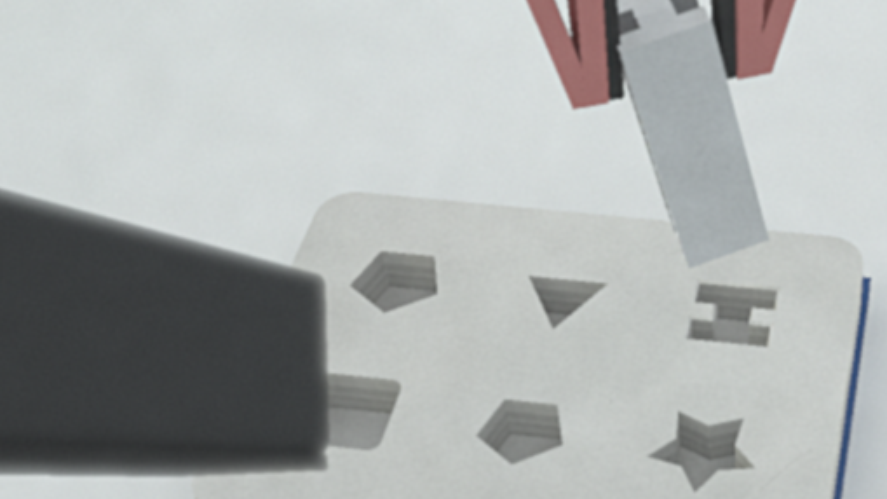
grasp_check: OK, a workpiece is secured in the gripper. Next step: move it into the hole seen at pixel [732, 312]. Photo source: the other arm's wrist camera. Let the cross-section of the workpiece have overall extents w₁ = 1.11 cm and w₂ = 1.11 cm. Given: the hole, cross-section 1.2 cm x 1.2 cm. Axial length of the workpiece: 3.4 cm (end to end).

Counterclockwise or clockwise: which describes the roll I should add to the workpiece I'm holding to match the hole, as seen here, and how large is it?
Clockwise, 24°.

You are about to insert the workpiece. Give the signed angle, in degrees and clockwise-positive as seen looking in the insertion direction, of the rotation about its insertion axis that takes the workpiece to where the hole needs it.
+24°

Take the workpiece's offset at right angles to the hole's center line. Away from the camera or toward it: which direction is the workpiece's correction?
Away from the camera.

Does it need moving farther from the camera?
Yes.

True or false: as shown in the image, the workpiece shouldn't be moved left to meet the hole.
True

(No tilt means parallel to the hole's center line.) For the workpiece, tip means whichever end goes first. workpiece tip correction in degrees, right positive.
-12
